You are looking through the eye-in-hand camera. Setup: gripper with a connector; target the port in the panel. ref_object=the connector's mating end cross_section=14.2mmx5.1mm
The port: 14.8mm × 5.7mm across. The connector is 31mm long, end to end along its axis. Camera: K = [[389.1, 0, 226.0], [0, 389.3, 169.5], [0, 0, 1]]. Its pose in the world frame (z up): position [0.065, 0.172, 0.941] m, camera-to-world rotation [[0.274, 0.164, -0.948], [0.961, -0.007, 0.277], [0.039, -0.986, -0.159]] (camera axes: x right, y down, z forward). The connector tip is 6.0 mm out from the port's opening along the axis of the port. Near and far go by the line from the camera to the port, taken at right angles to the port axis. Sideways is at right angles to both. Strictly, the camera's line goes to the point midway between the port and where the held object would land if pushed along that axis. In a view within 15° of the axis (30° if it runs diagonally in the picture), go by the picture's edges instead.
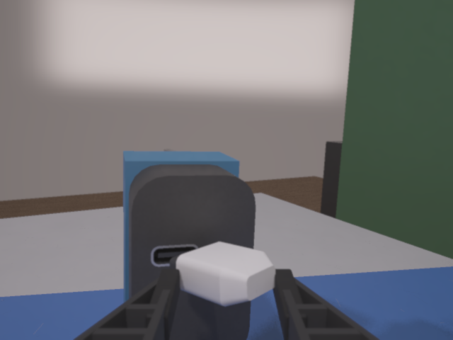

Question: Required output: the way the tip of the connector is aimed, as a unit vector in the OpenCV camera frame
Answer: [-0.72, -0.03, 0.69]
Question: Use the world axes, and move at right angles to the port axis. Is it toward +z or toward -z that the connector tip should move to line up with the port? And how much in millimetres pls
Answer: 0.5 mm -z
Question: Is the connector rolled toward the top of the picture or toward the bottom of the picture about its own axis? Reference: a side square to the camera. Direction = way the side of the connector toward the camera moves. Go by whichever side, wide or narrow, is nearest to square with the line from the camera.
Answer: down
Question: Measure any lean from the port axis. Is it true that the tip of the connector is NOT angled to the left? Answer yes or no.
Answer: no
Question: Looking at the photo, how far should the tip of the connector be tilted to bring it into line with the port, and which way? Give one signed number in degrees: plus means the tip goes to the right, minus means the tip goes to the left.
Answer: 30°
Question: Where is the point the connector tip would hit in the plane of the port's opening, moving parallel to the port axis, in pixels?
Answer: (183, 253)
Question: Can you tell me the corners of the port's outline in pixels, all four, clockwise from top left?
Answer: (153, 248), (197, 245), (196, 261), (153, 264)
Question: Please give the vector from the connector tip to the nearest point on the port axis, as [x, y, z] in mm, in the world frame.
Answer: [0.0, -2.7, -0.5]
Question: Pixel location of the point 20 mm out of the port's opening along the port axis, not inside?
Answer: (185, 281)
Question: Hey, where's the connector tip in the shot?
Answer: (186, 260)
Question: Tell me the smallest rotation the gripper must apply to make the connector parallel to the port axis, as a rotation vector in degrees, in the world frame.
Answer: [0, 6, -30]
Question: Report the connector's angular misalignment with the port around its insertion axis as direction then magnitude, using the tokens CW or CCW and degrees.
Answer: CCW 3
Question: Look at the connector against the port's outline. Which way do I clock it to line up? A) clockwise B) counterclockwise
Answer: A
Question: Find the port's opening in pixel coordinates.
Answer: (175, 255)
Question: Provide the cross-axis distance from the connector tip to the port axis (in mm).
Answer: 2.7
